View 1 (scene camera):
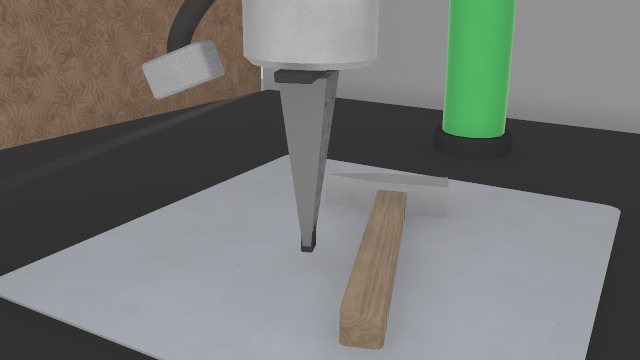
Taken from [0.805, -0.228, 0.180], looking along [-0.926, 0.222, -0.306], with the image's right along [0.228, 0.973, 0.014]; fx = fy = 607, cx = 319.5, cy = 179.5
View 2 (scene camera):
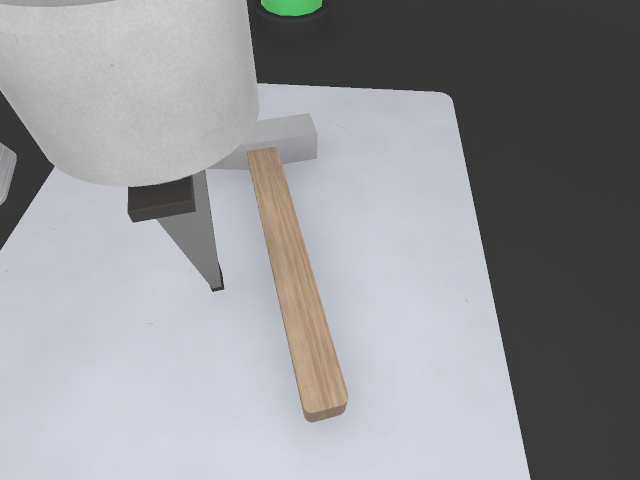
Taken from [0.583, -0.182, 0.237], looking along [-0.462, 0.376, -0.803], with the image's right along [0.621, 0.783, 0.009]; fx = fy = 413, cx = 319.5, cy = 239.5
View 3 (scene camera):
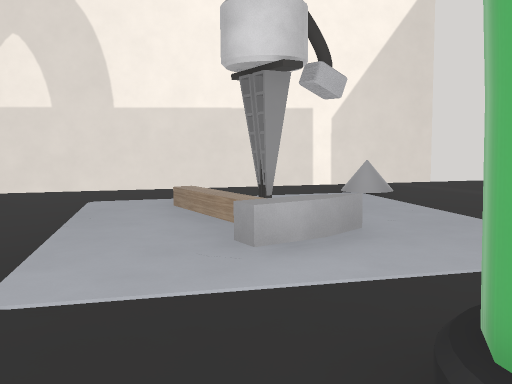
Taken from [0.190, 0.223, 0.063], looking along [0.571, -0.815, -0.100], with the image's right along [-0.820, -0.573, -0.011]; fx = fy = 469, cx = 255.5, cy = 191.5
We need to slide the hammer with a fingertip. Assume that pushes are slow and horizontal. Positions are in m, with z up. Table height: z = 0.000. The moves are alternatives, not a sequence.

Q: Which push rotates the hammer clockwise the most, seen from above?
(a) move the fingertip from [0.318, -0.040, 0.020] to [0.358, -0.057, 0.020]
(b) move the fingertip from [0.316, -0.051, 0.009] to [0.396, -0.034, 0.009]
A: (b)
